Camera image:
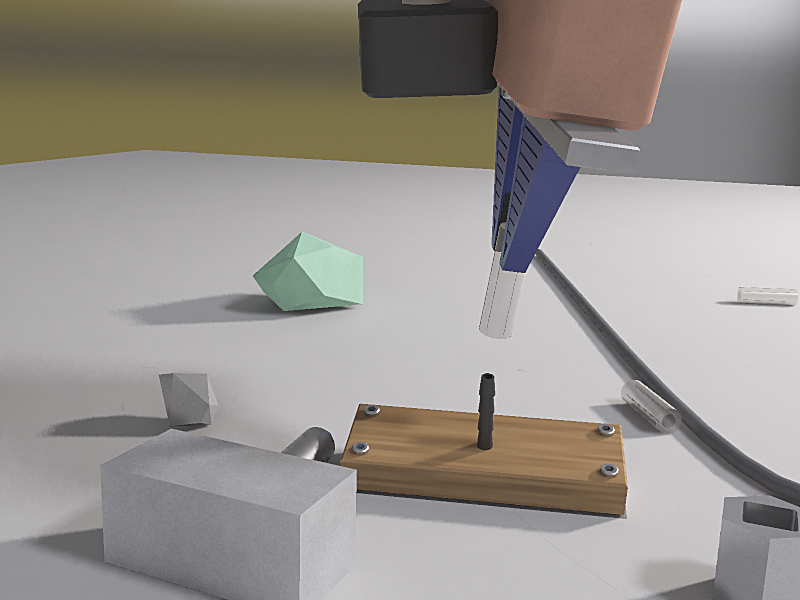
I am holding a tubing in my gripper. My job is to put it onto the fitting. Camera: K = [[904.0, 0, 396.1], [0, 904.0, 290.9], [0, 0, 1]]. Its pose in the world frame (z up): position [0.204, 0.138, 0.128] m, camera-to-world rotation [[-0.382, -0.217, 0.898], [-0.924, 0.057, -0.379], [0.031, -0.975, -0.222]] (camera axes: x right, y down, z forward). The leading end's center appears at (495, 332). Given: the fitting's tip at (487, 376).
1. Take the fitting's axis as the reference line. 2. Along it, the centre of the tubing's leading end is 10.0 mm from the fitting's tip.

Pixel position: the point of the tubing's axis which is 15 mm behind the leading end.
(504, 288)
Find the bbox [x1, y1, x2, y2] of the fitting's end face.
[481, 373, 494, 380]
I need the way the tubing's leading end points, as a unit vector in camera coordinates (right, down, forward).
[-0.15, 0.91, 0.38]
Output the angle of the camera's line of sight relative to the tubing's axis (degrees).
66.5
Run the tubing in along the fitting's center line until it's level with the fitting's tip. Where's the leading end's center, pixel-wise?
(493, 358)
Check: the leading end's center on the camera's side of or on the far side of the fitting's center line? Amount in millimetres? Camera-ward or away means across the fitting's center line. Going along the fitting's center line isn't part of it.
10 mm to the far side
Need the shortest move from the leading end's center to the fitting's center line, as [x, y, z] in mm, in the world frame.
[-8.0, 6.3, -2.8]
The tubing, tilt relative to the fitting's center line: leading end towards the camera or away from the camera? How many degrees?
6.9° towards
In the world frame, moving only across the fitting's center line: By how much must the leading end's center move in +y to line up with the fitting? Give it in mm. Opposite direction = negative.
+6
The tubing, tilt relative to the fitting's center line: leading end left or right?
Left
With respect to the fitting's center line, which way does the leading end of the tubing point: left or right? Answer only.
Left
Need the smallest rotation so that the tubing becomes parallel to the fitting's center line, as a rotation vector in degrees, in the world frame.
[-11, -2, -2]
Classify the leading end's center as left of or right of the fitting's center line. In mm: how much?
2 mm right
